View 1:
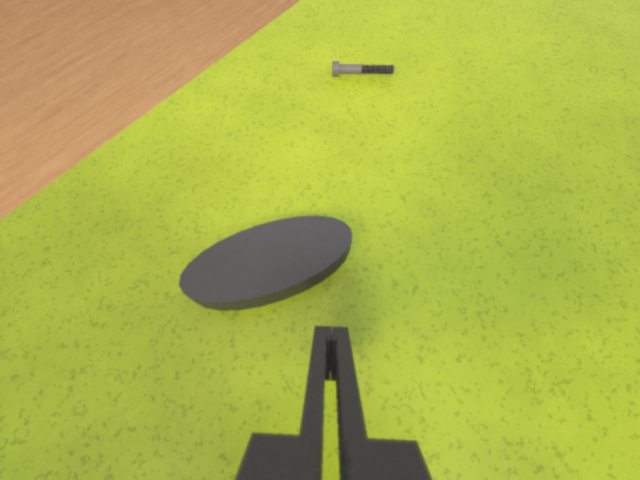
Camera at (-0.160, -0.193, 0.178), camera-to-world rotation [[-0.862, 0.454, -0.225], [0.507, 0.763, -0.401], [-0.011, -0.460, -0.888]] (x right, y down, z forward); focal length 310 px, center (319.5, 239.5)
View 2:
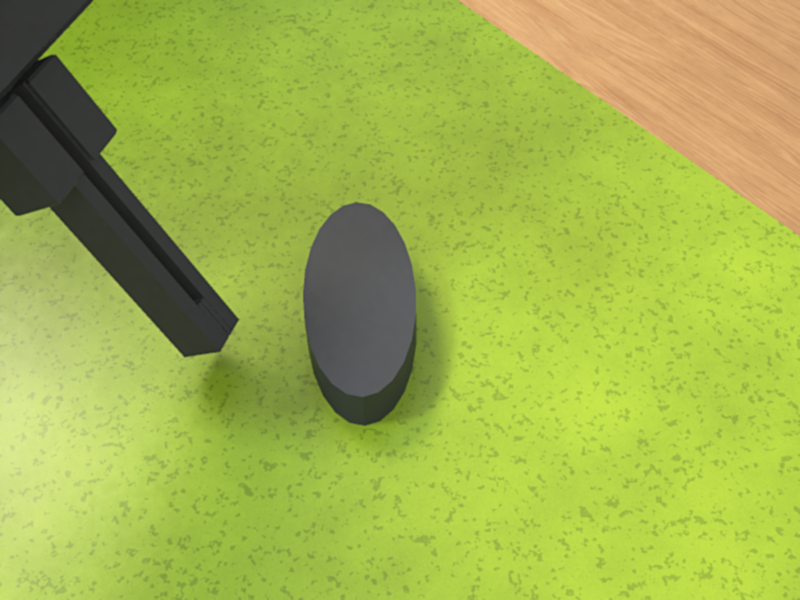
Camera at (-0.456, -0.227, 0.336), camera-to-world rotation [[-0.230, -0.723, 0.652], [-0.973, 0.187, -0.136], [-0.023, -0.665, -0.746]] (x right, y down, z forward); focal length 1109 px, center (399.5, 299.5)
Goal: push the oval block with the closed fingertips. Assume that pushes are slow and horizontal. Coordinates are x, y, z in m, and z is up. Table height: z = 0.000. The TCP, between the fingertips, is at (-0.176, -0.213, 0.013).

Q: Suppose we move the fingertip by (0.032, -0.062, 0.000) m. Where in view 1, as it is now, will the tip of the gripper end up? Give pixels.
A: (225, 275)

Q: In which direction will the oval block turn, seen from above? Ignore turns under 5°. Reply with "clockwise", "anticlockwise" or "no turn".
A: clockwise
